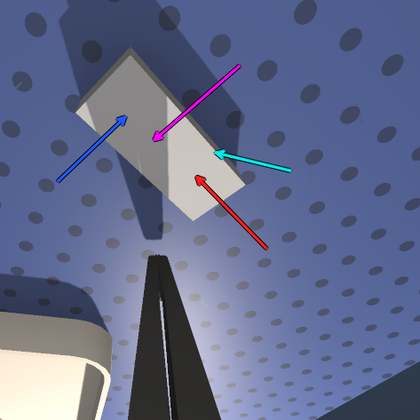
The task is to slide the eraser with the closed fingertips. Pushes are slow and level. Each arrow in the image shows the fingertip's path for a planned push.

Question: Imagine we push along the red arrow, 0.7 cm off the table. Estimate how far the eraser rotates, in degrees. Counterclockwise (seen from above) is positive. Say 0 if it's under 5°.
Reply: 0
